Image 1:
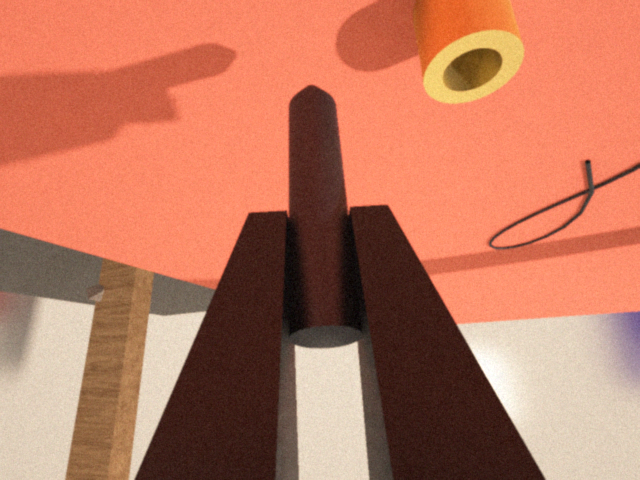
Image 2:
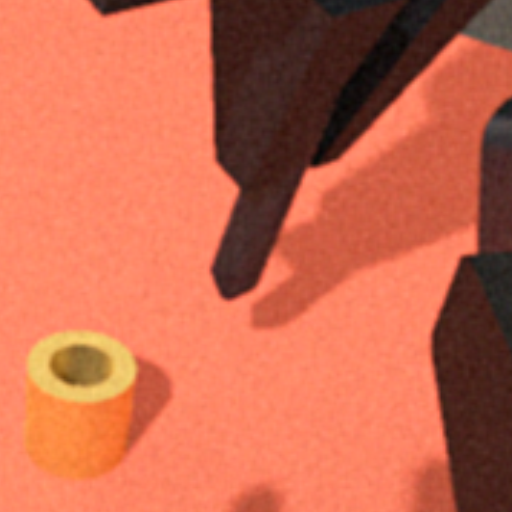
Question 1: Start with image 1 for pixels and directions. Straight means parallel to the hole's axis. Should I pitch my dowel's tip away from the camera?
No.
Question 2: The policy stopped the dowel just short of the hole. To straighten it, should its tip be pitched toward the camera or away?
Its tip should be pitched toward the camera.
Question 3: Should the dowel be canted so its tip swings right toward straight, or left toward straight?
Right
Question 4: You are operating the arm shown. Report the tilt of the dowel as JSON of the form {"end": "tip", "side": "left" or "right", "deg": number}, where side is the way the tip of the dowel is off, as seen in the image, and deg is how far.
{"end": "tip", "side": "left", "deg": 4}
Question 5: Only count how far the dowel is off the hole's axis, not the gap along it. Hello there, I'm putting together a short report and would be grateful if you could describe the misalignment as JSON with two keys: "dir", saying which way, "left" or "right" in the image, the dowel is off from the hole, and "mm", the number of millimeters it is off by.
{"dir": "left", "mm": 36.0}
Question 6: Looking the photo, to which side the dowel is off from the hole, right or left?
Left
